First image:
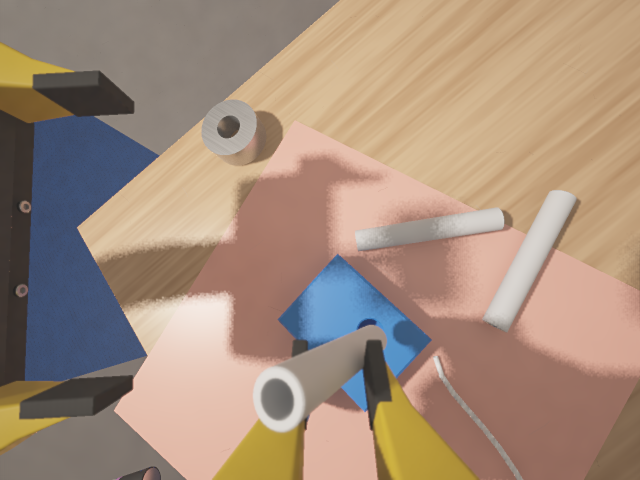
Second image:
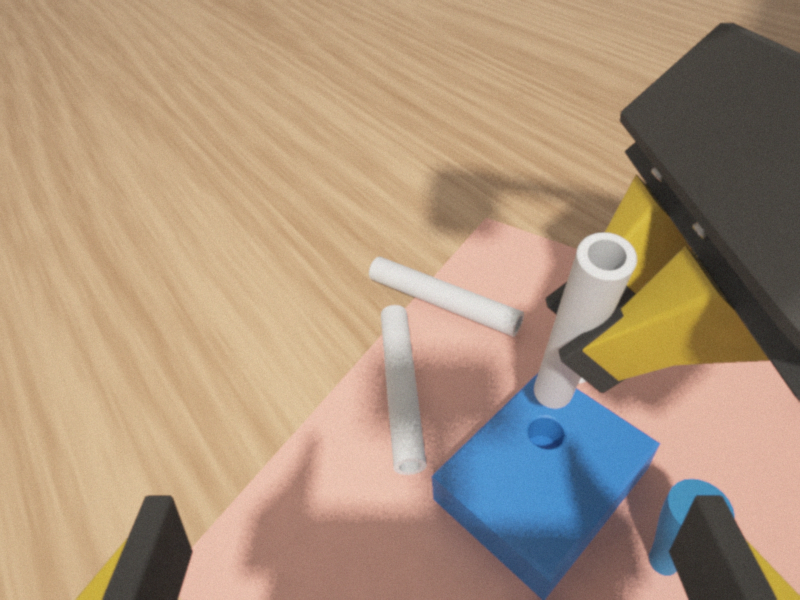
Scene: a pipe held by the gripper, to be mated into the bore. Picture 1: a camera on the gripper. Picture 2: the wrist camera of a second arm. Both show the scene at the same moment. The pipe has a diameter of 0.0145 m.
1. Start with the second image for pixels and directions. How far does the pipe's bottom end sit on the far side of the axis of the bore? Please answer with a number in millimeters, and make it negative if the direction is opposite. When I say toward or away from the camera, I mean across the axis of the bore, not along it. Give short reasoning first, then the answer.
Tip at [553, 390], bore at [546, 431]
Gap along the axis ≈ 27.1 mm
Pushed straight in, it lands at [545, 427]
Its miss has a component of 3.7 px away from the camera
Scale that way ≈ 2.04 px/mm
Offset = 3.7 / 2.04 = 1.8 mm
Answer: +1.8

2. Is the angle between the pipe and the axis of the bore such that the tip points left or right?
left

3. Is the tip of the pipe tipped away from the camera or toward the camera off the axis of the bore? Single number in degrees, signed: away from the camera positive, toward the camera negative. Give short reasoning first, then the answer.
If it were straight, the pipe would be seen about 36° from end-on
It's seen about 24° from end-on
Its back end leans 36 - 24 = 12° toward the camera, so its tip points away from the camera
Answer: +12
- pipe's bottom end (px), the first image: [372, 339]
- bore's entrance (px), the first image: [370, 332]
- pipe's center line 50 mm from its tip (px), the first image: [338, 361]
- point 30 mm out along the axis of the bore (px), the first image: [368, 340]
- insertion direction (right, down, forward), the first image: [0.19, 0.16, 0.97]
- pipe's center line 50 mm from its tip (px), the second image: [576, 330]
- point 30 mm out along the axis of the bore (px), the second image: [555, 390]
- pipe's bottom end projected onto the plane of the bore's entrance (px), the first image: [373, 331]

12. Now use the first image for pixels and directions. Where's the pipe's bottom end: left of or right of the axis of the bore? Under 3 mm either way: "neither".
neither

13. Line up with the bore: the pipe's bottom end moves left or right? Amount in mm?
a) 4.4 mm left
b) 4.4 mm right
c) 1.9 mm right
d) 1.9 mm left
d
